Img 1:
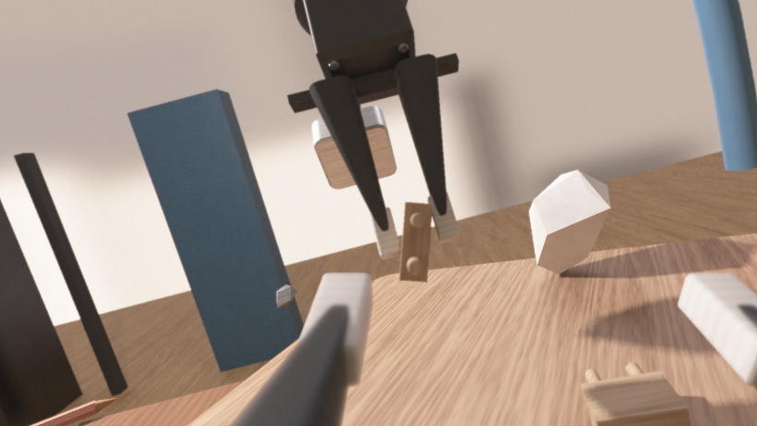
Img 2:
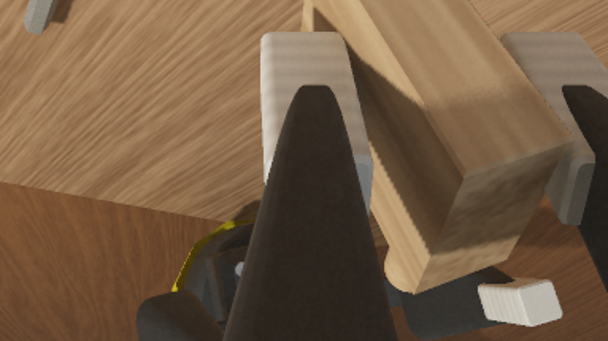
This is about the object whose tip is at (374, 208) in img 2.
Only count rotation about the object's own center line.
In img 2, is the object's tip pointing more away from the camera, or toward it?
Away
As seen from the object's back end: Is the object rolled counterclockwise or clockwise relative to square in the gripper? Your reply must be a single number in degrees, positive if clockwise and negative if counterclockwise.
-19
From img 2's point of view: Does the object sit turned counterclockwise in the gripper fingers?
Yes
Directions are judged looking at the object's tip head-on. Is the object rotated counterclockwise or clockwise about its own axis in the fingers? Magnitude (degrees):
Clockwise, 19 degrees
